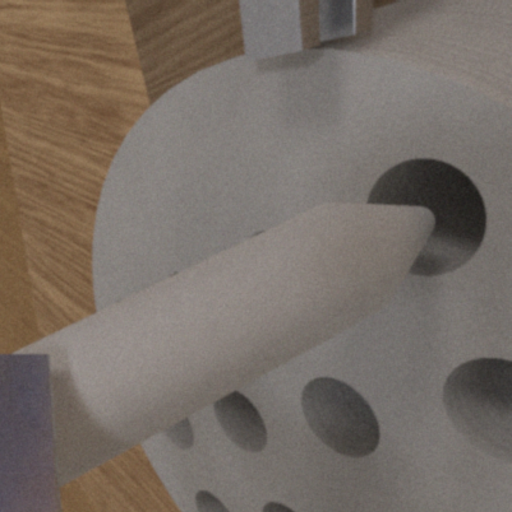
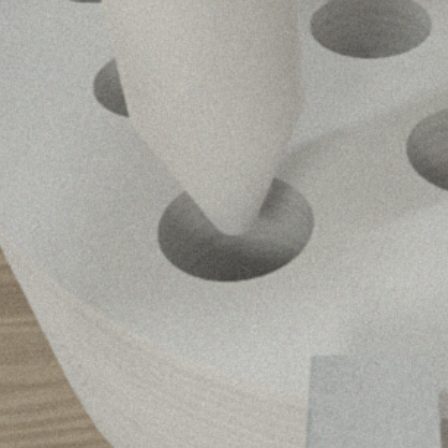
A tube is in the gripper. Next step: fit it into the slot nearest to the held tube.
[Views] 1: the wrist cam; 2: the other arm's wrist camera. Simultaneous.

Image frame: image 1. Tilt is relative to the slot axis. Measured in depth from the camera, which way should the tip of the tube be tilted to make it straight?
Away from the camera
